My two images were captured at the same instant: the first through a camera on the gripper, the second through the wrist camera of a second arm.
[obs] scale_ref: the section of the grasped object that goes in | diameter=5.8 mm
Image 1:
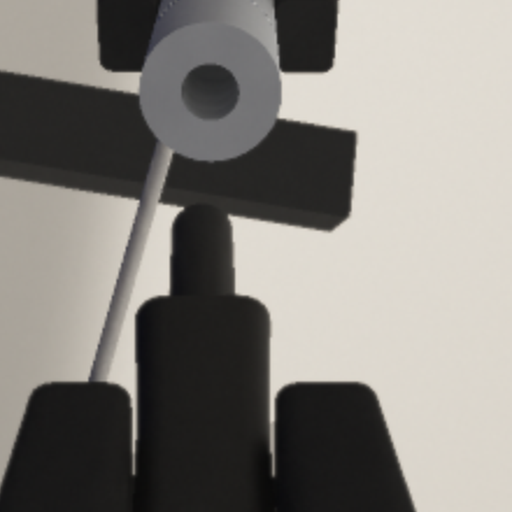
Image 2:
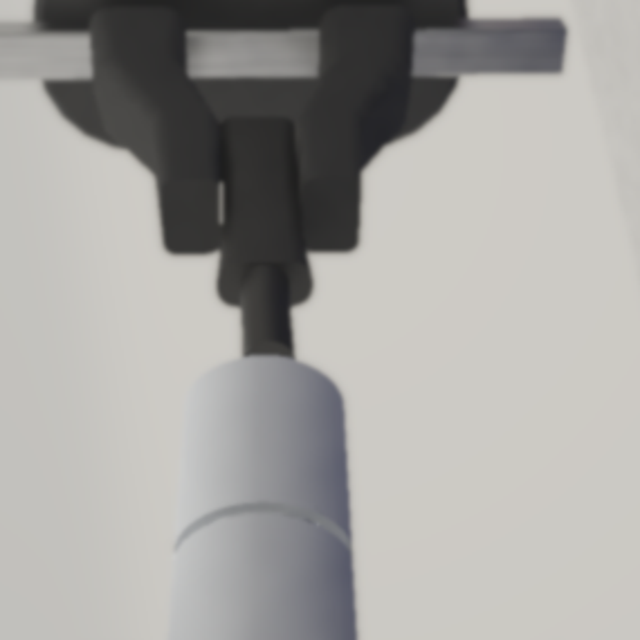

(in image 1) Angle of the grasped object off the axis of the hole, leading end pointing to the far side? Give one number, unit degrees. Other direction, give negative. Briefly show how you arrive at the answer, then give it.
If it were straight, the grasped object would be seen about 23° from end-on
It's seen about 33° from end-on
Its back end leans 33 - 23 = 10° to the far side, so its leading end points to the near side
So: -10
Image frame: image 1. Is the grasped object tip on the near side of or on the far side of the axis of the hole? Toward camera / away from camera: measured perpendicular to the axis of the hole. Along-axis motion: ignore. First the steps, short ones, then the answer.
Image 1: leading end at [202, 228], hole at [210, 92]
Image 2: leading end at [269, 362], hole at [264, 410]
Let g be the gap along the axis, d the offset away from image 1's camera, and s the offset to the right in image 1
s ≈ 0.3 mm
In image 1 it looks 12.8 mm out along the axis: 0.29 g + 0.96 d = 12.8
In image 2 it looks 5.0 mm out along the axis: 0.77 g - 0.64 d - 0.05 s = 5.0
Solving: g = 14.1 mm, d = 9.1 mm
So: far side
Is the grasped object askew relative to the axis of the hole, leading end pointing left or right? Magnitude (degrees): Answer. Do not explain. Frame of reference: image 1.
left, 3 deg
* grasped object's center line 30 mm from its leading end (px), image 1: [203, 462]
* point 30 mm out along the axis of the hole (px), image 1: [200, 200]
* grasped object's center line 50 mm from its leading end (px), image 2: [257, 144]
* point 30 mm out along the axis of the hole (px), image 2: [266, 199]
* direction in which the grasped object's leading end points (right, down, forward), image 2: [0.03, 0.46, -0.89]
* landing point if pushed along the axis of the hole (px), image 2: [268, 471]
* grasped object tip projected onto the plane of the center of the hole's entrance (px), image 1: [206, 175]
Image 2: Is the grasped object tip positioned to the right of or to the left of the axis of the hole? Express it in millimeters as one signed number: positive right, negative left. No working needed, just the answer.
0.4
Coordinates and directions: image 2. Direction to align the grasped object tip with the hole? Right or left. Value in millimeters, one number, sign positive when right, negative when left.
-0.4
